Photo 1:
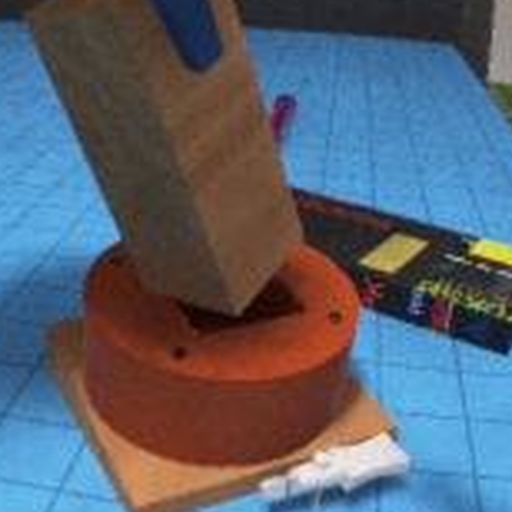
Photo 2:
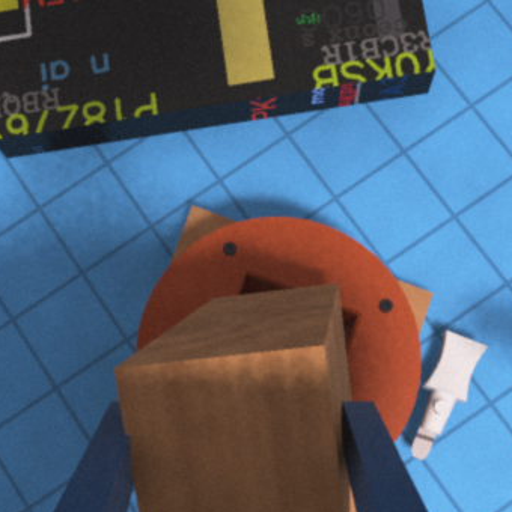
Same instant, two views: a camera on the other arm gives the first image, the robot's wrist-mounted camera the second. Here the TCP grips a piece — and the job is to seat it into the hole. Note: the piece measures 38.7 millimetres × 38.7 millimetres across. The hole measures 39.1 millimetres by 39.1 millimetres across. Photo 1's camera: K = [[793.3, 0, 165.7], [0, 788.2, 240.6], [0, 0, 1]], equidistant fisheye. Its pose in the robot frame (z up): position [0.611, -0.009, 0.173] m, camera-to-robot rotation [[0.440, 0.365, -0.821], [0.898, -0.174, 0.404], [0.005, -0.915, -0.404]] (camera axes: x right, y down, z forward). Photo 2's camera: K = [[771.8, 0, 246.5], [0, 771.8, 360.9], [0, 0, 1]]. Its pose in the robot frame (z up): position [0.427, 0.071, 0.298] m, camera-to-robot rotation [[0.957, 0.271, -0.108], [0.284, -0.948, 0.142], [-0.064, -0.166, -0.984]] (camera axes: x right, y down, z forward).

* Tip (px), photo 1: [224, 263]
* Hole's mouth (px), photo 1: [228, 288]
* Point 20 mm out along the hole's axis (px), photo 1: [234, 237]
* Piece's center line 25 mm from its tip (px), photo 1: [201, 202]
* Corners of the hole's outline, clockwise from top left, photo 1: [152, 268], [252, 250], [308, 309], [200, 333]
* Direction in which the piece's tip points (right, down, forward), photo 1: [0.32, 0.77, 0.55]
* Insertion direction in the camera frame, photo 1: [-0.05, 0.86, 0.51]
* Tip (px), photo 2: [282, 352]
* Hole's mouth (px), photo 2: [282, 349]
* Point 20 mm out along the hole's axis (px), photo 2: [289, 339]
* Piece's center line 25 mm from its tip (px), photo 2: [274, 370]
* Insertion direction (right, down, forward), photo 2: [-0.05, 0.12, 0.99]
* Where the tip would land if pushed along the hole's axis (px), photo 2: [279, 357]
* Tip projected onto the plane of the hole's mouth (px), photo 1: [221, 290]

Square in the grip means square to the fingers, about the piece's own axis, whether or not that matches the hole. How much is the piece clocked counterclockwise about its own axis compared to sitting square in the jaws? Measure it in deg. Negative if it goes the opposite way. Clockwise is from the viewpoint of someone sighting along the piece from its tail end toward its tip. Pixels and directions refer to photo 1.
8

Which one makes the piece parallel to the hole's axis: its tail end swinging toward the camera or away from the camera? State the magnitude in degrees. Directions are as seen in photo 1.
8° away

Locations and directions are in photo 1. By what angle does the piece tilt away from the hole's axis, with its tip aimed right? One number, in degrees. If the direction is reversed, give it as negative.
21

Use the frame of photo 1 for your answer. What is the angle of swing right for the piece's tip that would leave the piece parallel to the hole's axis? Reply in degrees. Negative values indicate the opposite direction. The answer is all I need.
-21

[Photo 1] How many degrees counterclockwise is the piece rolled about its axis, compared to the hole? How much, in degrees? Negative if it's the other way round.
27

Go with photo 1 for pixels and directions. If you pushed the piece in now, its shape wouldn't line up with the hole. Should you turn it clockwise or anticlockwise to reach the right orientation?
Turn it clockwise.

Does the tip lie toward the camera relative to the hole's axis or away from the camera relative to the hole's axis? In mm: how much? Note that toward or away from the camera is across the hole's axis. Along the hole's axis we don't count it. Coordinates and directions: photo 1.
1.3 mm toward
